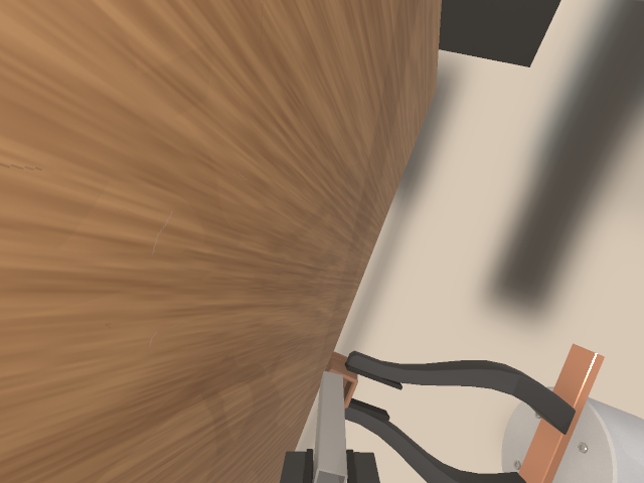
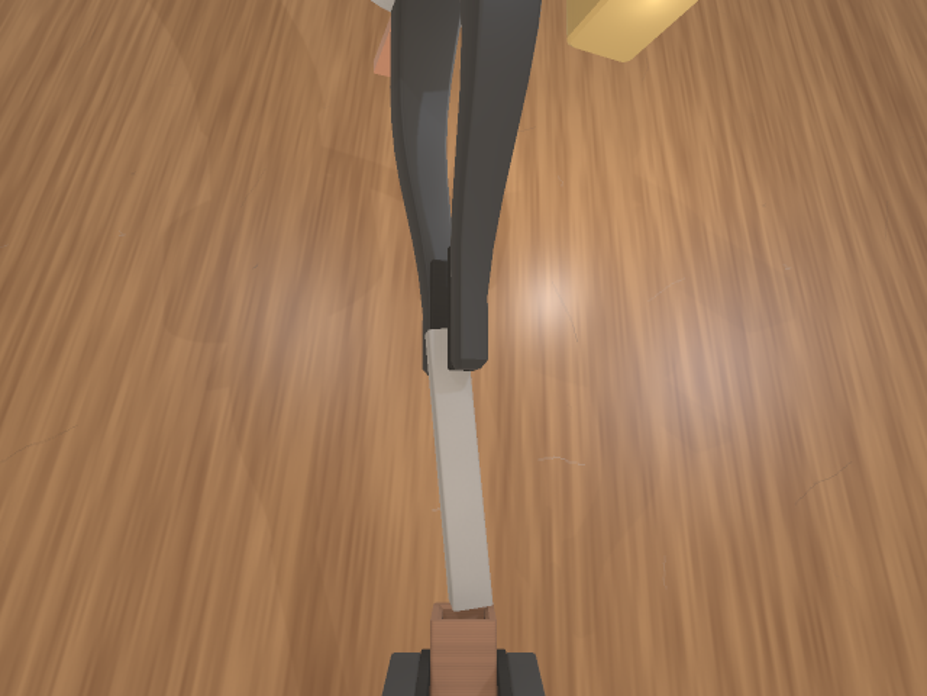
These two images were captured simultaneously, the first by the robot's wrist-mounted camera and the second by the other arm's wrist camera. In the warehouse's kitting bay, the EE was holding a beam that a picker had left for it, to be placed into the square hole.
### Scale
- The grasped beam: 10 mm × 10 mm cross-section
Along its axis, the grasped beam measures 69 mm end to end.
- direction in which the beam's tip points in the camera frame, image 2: [0.09, 0.99, -0.10]
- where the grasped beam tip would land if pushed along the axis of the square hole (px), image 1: (331, 381)
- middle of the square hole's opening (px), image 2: (463, 611)
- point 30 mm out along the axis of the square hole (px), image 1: (336, 414)
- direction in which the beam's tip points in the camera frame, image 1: [0.03, -0.10, 0.99]
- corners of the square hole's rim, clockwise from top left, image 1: (333, 375), (352, 383), (344, 402), (325, 393)
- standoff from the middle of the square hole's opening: 1.0 mm
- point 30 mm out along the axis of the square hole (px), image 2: (463, 484)
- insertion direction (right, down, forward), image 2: [0.00, 0.98, -0.18]
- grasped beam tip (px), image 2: (470, 601)
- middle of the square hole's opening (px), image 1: (338, 388)
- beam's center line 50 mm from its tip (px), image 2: (451, 404)
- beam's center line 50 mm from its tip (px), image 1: (329, 446)
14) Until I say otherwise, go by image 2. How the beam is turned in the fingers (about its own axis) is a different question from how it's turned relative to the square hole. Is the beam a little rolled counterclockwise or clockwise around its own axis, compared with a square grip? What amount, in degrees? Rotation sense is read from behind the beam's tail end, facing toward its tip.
clockwise, 13°
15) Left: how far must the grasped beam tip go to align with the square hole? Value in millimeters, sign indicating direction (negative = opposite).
1.7
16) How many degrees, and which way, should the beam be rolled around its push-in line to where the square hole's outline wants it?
9° clockwise.
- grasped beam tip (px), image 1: (331, 382)
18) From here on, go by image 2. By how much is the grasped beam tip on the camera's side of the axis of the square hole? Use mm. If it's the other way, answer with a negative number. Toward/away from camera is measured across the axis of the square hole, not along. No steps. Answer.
-4.8
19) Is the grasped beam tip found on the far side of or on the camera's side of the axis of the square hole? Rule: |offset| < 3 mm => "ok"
far side
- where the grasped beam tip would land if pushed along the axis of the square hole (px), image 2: (470, 605)
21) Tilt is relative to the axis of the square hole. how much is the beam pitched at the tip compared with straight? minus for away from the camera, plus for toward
-5°
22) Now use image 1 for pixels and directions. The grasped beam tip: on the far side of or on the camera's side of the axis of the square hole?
camera's side
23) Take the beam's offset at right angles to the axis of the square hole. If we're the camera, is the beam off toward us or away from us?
toward us
